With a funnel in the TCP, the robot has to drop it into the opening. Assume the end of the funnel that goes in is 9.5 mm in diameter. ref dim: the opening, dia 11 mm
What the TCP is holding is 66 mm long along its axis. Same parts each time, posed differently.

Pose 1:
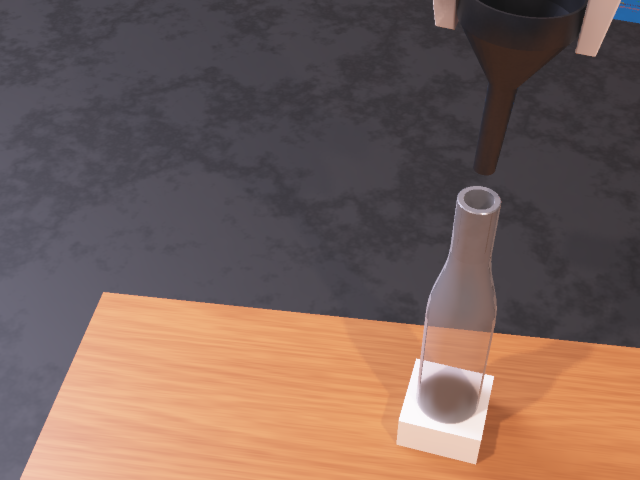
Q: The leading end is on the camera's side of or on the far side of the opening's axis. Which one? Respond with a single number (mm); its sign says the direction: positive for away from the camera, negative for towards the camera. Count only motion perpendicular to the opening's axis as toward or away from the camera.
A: 0
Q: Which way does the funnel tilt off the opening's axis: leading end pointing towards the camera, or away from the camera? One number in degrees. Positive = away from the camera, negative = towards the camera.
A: -2
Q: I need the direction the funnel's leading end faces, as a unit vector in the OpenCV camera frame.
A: [-0.05, 0.73, 0.68]

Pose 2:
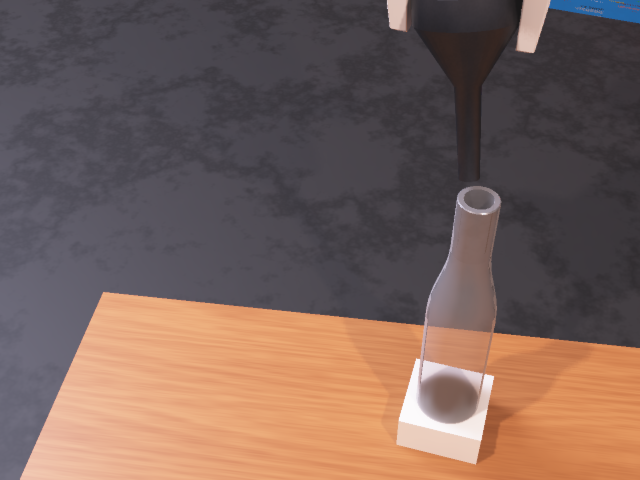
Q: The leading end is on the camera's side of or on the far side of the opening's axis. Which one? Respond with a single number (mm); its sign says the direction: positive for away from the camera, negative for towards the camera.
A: +9
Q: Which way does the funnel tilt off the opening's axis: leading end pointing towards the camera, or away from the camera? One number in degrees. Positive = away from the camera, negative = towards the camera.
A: -17
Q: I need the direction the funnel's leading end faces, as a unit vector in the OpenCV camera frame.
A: [0.08, 0.90, 0.43]

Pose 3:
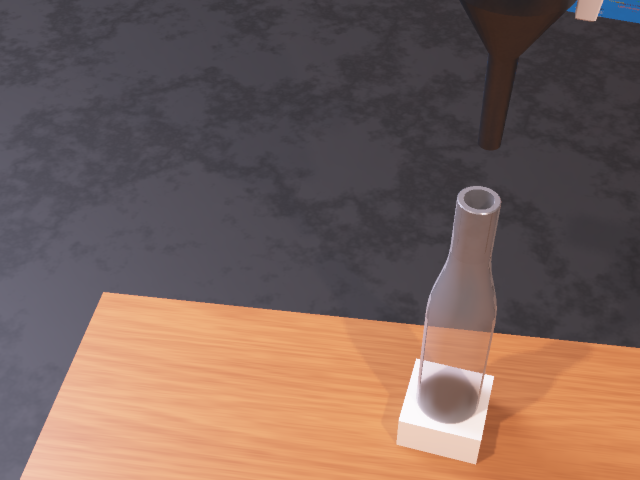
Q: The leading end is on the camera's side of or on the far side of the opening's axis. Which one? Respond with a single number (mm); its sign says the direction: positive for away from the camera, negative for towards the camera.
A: -1
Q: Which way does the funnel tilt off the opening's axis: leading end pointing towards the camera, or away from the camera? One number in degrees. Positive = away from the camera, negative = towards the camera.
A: -1
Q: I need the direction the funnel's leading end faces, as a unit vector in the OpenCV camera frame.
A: [0.00, 0.73, 0.69]

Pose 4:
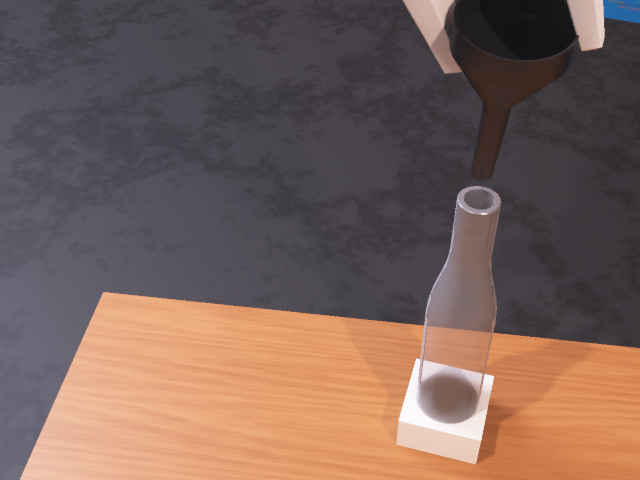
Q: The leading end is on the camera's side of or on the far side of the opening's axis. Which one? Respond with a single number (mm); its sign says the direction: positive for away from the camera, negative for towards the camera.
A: +4
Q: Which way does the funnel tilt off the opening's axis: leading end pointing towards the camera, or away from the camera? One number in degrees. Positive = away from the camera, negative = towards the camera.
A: +9
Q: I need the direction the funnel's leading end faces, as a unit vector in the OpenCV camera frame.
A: [-0.01, 0.60, 0.80]

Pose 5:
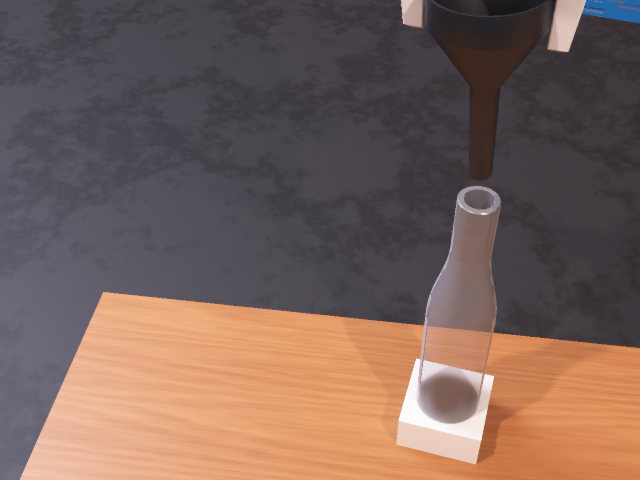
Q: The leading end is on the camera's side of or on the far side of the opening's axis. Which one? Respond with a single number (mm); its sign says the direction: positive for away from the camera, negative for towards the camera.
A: -9
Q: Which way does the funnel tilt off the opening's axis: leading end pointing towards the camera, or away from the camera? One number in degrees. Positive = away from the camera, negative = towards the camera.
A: 0
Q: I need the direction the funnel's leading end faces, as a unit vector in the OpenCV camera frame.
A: [0.08, 0.73, 0.67]

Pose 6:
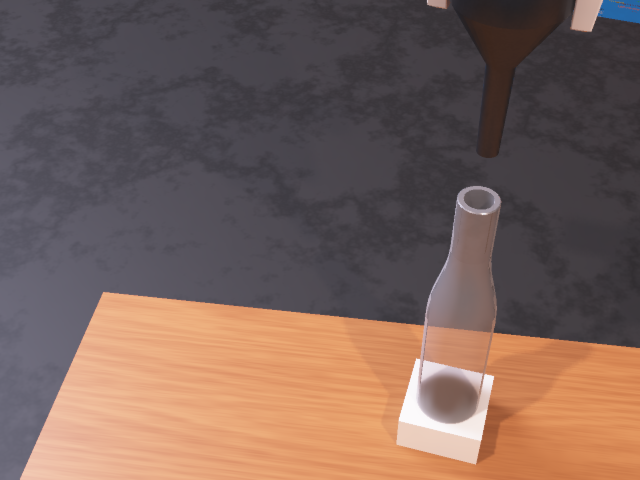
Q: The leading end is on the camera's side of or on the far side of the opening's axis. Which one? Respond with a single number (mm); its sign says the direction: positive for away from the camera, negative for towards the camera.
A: +1
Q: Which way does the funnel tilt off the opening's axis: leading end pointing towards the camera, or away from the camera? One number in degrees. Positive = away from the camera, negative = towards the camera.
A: 0
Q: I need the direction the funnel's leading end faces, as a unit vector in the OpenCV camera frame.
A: [0.01, 0.72, 0.69]

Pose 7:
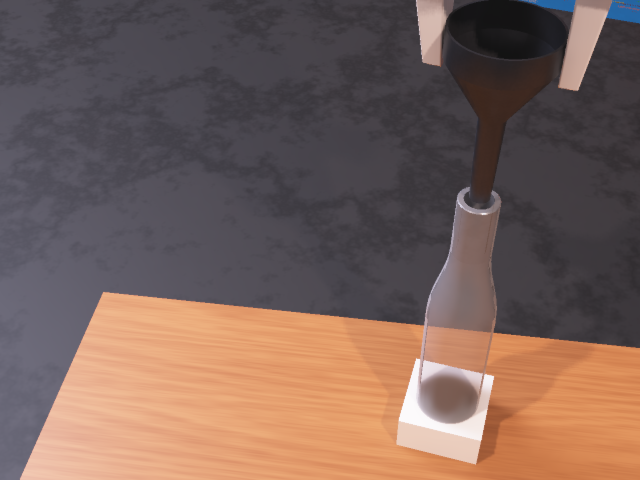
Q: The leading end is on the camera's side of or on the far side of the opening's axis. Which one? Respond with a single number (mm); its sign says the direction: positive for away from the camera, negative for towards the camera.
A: 0
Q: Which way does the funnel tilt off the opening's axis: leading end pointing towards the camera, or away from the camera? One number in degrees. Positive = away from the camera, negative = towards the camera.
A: 0
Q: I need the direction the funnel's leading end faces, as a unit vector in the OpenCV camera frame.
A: [0.00, 0.72, 0.69]

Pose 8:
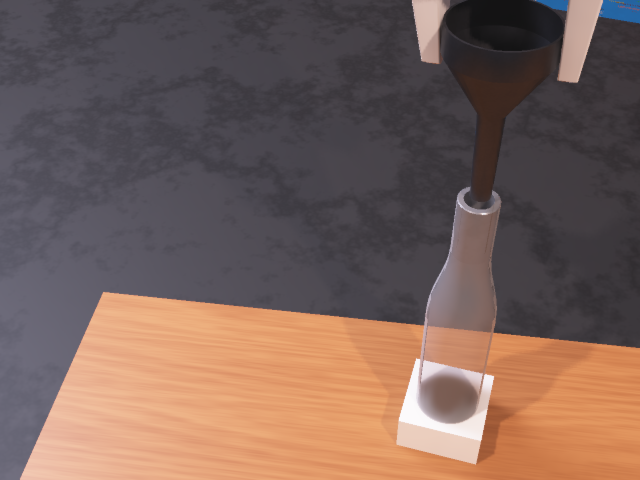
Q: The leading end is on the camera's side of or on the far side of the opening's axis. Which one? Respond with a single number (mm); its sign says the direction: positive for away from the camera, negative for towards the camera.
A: 0
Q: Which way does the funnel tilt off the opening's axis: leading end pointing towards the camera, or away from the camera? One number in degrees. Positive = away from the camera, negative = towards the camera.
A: -2
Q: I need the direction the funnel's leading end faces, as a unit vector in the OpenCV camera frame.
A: [0.01, 0.74, 0.67]
